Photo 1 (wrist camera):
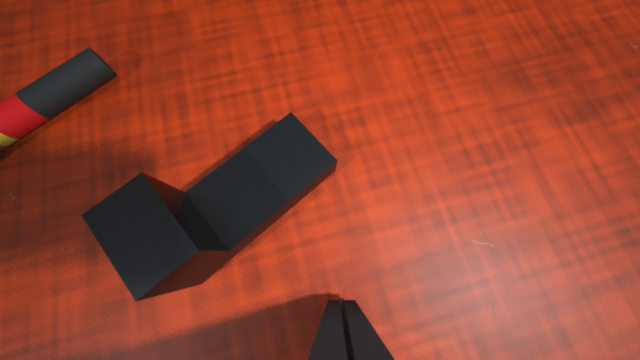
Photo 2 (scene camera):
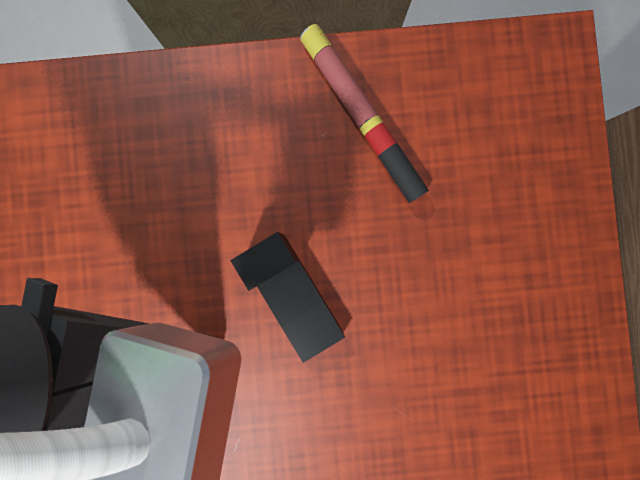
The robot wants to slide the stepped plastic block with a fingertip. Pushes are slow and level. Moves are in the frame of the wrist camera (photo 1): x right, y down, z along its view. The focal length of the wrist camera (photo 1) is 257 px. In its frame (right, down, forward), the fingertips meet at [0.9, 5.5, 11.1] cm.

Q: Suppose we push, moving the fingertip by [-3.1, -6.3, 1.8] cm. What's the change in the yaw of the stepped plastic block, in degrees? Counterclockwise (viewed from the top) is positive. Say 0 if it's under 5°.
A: 31

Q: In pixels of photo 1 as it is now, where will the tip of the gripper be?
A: [276, 164]

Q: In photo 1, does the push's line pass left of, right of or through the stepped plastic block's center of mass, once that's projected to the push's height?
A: Right of it
